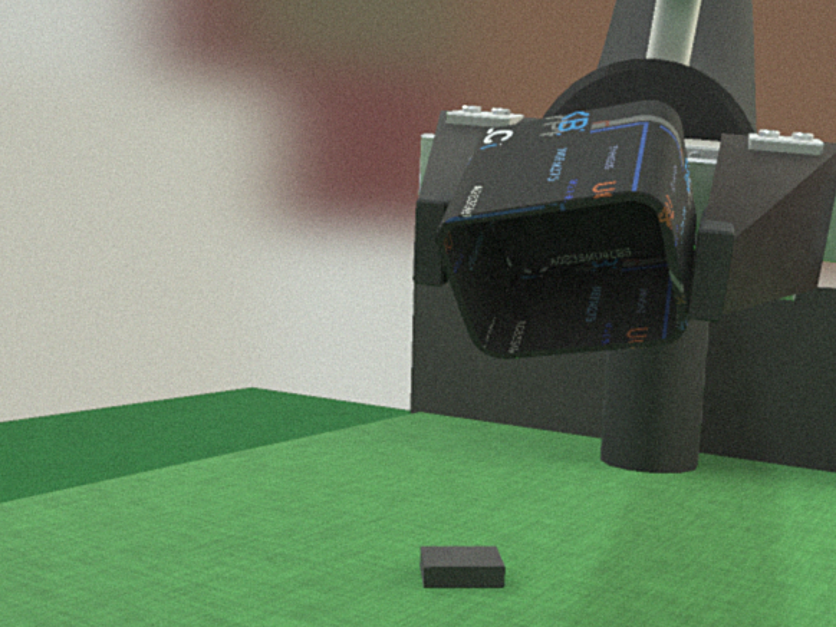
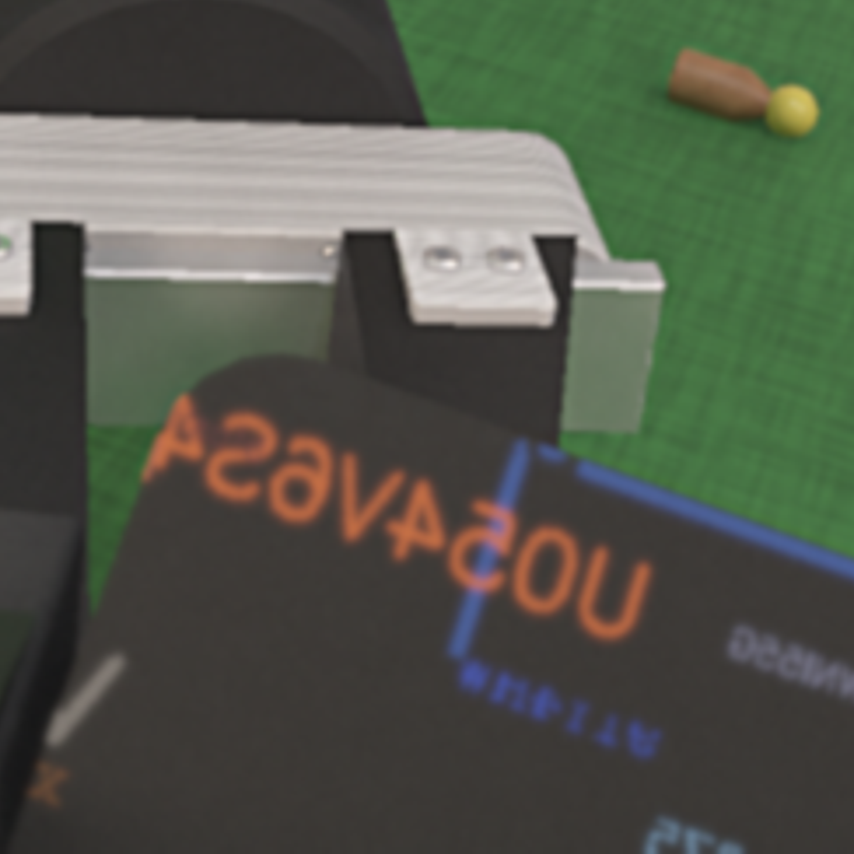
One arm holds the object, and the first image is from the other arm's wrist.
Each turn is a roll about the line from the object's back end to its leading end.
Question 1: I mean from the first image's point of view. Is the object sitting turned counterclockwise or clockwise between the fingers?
counterclockwise
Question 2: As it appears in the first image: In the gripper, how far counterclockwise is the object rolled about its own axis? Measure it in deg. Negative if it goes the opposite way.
14
